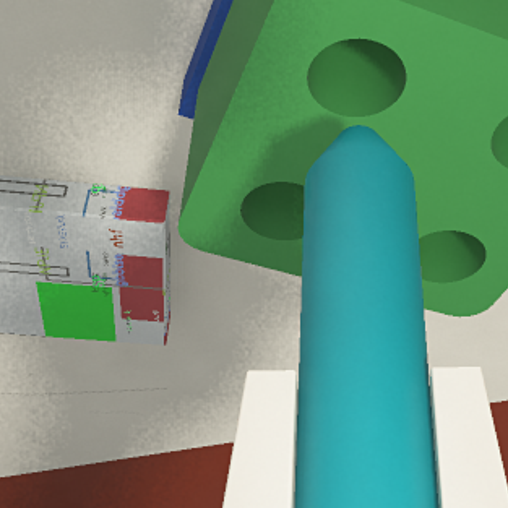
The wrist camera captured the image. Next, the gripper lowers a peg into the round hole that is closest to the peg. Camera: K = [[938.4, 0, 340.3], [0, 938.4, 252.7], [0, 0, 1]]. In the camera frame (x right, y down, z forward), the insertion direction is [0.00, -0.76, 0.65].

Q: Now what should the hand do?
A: It's lined up and straight, so push it straight in.
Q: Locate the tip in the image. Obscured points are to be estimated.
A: (358, 141)
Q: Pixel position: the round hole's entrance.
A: (356, 79)
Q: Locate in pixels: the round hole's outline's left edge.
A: (307, 80)
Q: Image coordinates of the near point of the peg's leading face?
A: (358, 125)
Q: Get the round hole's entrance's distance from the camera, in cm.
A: 16.6 cm
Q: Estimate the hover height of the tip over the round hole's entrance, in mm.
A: 16
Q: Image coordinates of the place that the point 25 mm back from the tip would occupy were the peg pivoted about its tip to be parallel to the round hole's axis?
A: (361, 258)
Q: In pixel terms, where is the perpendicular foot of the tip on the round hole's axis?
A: (358, 141)
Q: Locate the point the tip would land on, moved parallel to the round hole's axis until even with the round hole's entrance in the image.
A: (357, 79)
